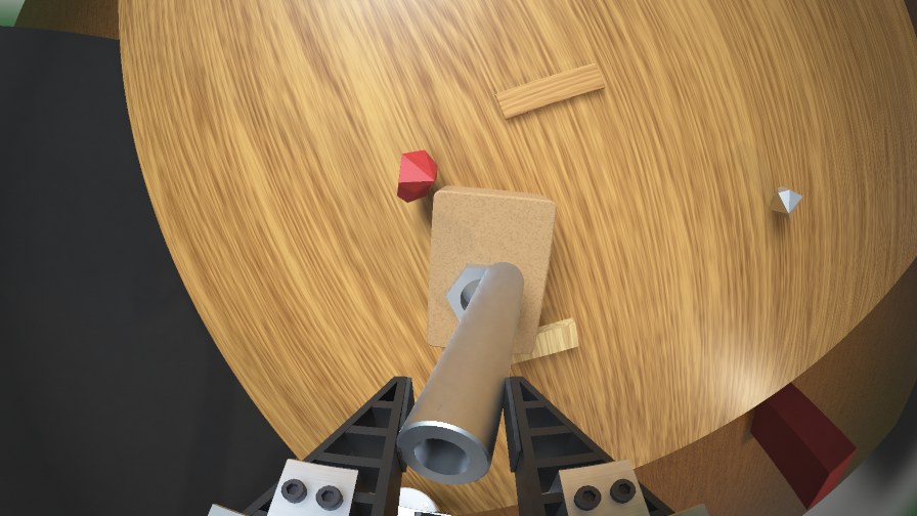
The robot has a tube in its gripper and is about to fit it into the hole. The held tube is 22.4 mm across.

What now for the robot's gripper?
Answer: Swing the tube's tail end 9° to the right, pivoting on its tip. Shift the tube 12.2 mm to the left and 11.4 mm away from the viewer. Then guide it straight in.
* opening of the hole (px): (482, 299)
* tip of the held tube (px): (503, 281)
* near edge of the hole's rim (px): (480, 278)
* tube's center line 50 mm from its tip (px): (489, 323)
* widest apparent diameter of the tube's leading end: 41 px
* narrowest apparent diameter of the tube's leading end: 39 px
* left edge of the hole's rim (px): (460, 301)
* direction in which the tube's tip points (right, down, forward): [0.23, -0.27, 0.94]
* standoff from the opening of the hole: 4.6 mm
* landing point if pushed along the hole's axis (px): (502, 279)
